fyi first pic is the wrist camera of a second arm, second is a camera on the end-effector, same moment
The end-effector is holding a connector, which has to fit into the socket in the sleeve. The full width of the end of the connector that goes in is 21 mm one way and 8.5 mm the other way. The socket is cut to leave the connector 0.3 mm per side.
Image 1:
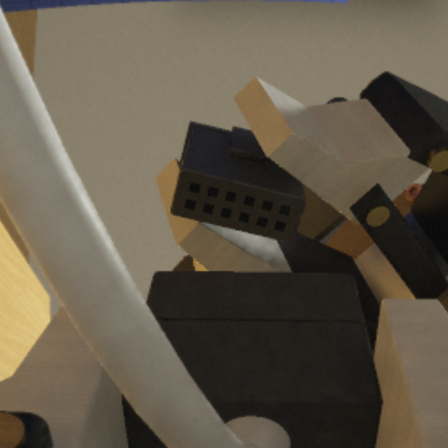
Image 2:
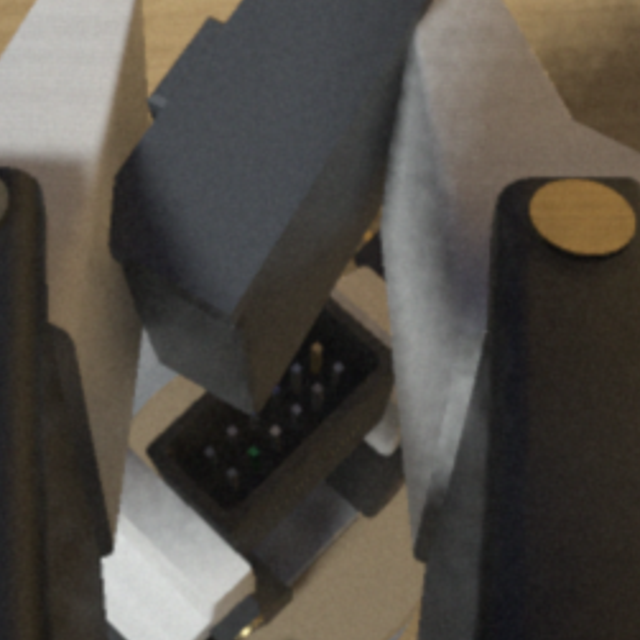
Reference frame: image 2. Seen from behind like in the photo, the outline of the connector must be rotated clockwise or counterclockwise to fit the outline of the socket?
clockwise

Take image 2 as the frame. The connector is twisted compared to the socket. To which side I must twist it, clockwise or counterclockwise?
Clockwise

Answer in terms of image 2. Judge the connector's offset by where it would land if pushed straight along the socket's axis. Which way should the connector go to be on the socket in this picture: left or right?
left

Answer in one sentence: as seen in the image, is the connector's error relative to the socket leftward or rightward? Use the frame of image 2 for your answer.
Its error is rightward.

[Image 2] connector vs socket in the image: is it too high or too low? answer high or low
high

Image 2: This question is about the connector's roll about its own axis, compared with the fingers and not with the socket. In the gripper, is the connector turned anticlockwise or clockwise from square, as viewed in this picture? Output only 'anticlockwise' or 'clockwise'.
clockwise
